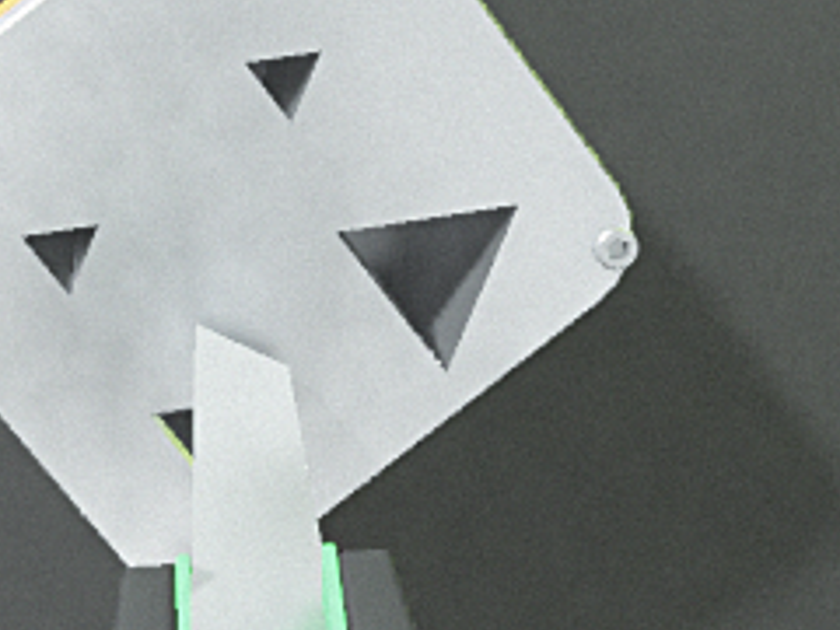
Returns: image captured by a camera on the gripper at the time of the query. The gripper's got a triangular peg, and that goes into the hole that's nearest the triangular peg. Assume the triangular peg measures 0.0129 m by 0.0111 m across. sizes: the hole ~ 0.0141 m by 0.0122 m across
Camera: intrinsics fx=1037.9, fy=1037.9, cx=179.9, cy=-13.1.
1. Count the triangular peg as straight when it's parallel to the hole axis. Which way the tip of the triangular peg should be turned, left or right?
It should be turned to the left.
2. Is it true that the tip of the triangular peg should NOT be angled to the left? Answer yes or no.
no
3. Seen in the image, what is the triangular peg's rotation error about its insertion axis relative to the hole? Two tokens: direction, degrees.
clockwise 33
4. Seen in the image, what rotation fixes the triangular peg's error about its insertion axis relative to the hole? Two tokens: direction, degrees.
anticlockwise 33
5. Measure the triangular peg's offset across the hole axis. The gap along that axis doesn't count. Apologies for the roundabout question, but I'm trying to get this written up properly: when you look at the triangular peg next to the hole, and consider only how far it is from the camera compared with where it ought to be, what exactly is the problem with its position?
It's too close to the camera
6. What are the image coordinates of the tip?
(229, 370)
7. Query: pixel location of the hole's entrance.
(216, 439)
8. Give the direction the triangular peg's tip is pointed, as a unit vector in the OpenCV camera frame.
[0.02, -0.08, 1.00]
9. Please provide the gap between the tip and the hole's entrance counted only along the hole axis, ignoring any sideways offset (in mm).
1.7
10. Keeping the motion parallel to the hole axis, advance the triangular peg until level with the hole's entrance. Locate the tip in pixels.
(227, 365)
